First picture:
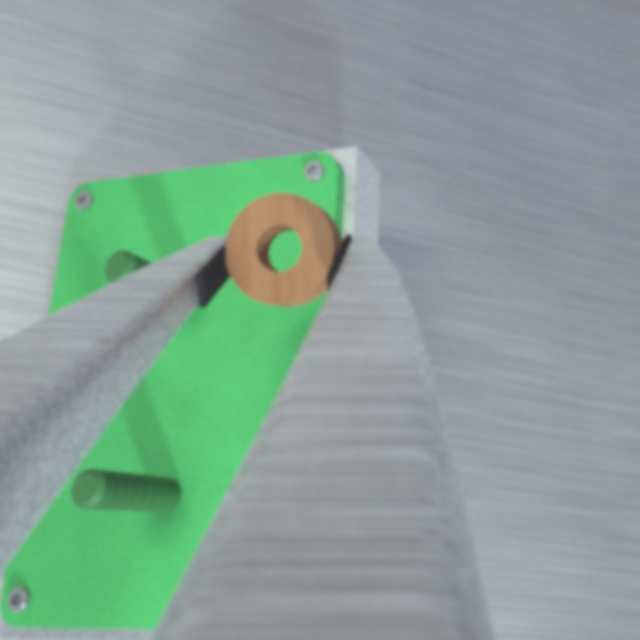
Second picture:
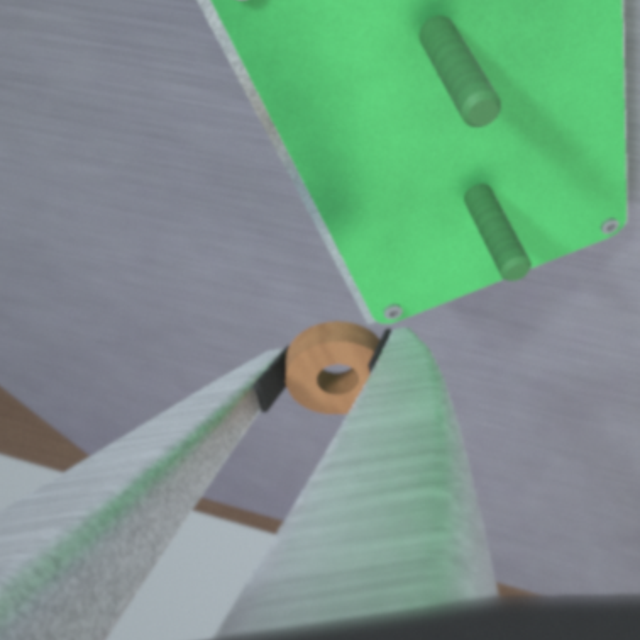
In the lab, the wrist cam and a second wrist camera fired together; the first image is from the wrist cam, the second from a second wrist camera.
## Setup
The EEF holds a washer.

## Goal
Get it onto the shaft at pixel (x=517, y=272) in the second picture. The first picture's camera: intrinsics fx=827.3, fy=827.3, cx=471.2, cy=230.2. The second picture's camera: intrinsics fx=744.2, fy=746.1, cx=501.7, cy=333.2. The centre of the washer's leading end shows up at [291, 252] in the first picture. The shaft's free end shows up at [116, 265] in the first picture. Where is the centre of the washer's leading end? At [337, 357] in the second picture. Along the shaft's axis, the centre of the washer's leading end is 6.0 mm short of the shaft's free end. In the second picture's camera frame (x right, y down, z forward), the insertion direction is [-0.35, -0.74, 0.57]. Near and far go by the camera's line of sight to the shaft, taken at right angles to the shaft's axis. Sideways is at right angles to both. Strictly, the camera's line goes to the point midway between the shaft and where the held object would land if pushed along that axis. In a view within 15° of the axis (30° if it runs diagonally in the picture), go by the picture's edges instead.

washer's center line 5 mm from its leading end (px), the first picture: [281, 249]
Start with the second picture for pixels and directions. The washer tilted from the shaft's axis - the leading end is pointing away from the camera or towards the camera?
away
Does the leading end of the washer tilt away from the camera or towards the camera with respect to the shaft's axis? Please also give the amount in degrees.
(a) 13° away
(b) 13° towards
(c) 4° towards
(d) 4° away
a
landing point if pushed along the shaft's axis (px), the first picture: [305, 262]
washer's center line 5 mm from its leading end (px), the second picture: [337, 374]
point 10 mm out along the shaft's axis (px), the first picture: [82, 249]
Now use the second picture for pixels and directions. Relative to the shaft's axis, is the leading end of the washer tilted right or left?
right
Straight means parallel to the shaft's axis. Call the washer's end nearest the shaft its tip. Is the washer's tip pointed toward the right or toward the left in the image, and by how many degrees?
Toward the right, 7°
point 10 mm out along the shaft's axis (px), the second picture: [535, 306]
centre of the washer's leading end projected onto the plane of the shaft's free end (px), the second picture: [330, 335]
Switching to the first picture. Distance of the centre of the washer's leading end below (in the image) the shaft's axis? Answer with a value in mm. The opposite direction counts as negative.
-18
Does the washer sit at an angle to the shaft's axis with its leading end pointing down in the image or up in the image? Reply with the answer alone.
up
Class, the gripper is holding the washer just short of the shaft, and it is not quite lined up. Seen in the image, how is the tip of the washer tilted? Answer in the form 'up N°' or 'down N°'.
up 7°
